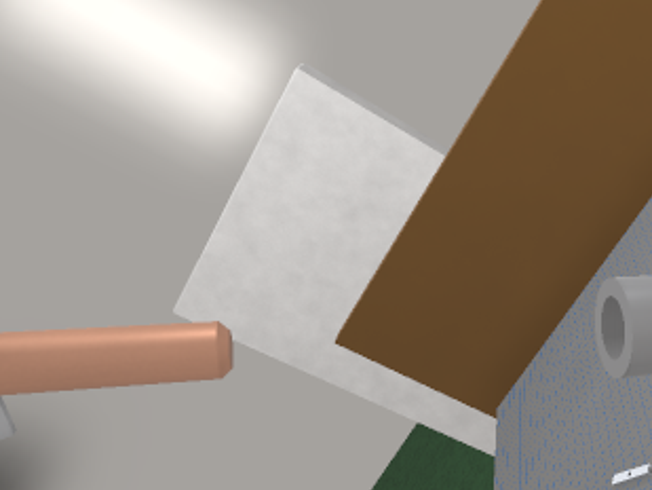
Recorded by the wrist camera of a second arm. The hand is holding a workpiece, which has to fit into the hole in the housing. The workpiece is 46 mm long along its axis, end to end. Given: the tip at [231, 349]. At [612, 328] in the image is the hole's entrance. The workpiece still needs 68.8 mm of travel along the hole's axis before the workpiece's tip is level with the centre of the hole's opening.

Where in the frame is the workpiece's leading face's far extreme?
[233, 349]

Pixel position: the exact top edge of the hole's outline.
[610, 296]

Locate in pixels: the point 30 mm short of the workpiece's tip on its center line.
[22, 362]

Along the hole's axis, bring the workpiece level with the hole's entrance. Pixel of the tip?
[598, 323]

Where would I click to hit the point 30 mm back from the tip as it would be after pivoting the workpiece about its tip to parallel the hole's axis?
[21, 364]

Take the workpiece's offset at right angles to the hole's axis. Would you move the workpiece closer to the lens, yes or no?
Yes

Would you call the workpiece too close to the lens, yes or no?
No

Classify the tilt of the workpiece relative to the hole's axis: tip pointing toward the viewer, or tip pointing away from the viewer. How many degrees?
toward, 1°

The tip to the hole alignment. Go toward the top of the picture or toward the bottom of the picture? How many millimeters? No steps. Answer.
down, 1.1 mm

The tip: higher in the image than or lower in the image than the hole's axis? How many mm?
higher, 1.1 mm

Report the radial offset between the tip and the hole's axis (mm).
8.2 mm
